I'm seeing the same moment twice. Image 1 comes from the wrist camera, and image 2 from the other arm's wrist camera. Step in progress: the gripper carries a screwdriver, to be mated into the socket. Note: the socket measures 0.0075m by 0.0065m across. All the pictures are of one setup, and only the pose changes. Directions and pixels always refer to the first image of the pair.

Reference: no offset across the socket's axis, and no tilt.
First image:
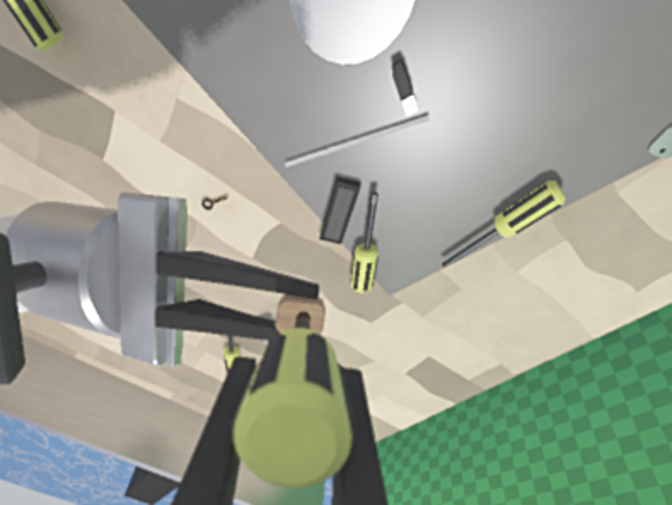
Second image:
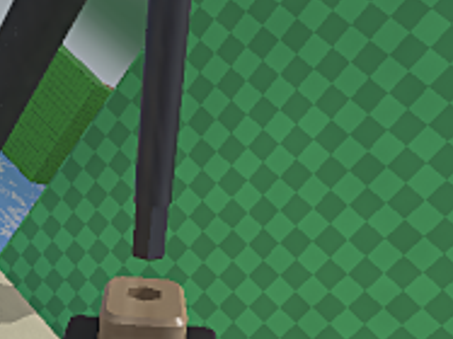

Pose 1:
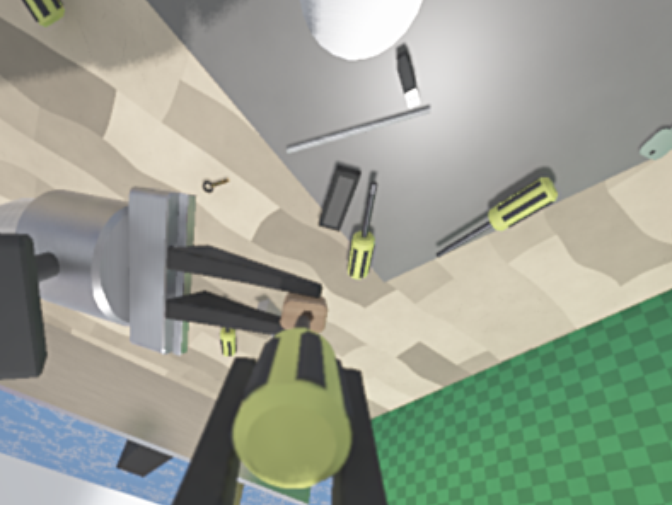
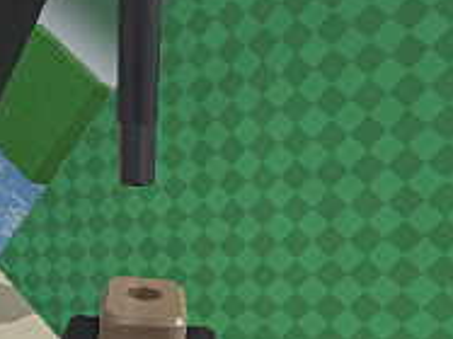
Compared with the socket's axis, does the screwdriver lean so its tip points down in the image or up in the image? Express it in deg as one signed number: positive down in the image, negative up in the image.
3
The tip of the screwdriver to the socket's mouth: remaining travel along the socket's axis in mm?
21.3 mm

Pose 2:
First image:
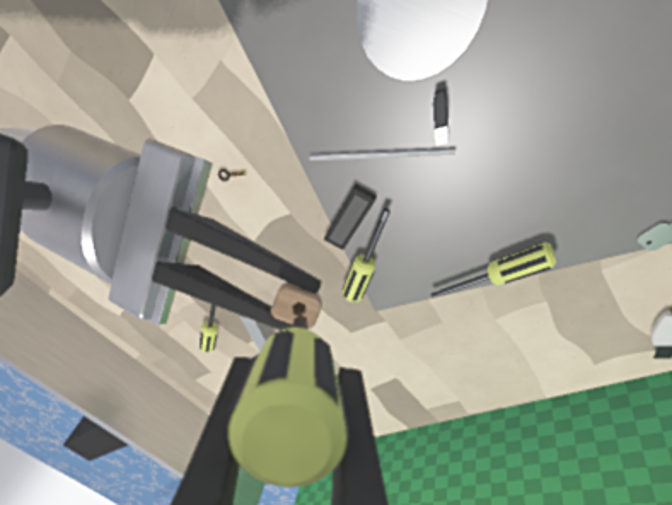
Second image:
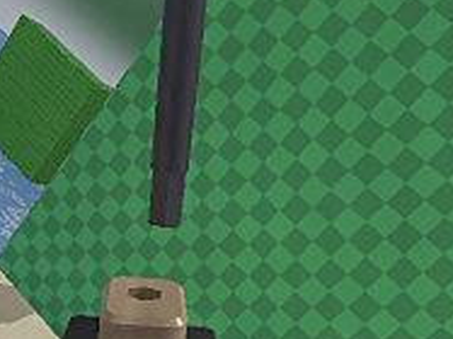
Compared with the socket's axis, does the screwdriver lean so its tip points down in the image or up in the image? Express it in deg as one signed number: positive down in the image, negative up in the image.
0
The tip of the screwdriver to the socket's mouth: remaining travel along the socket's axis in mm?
13.3 mm

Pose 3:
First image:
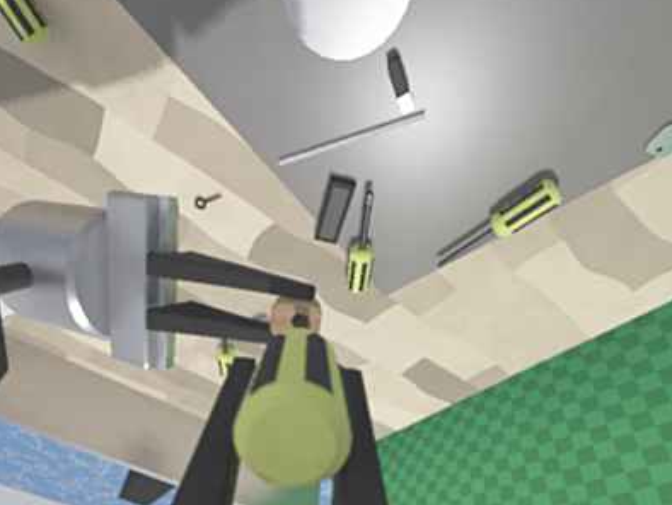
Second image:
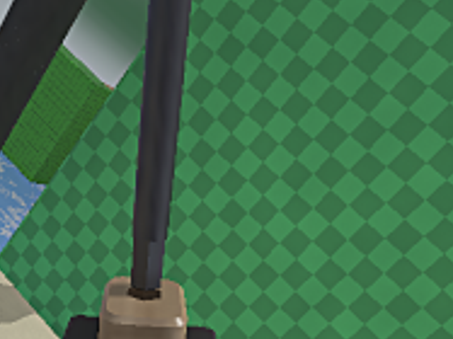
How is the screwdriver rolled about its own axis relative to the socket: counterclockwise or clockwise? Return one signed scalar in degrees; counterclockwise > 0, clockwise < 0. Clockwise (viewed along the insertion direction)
0
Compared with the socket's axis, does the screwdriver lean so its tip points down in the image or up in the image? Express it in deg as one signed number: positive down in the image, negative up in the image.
0
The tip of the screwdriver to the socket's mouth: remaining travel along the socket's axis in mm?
0.9 mm

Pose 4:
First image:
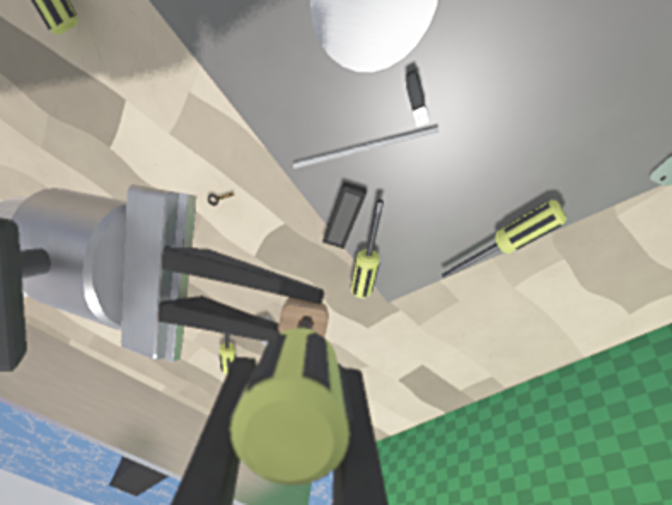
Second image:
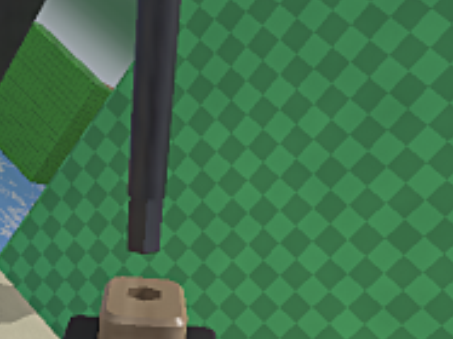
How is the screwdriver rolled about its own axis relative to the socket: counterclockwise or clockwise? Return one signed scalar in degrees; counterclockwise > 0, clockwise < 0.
4
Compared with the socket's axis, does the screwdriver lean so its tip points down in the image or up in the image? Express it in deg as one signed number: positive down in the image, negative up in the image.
1
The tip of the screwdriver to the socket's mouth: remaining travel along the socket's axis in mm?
9.0 mm

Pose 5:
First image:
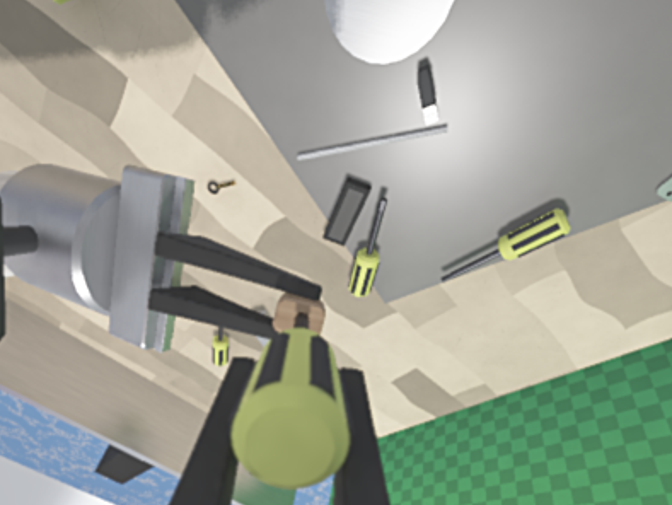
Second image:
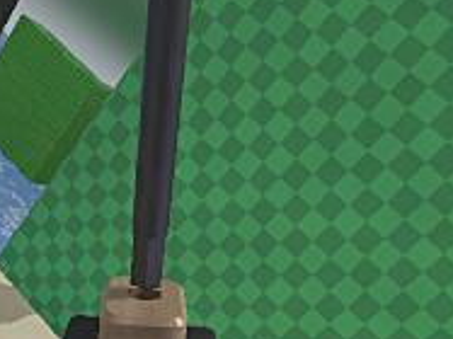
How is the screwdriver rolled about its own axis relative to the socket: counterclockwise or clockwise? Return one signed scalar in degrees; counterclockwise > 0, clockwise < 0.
0
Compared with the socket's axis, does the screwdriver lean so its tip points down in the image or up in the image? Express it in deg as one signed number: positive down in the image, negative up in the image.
0
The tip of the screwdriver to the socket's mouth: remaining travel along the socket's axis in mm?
1.9 mm
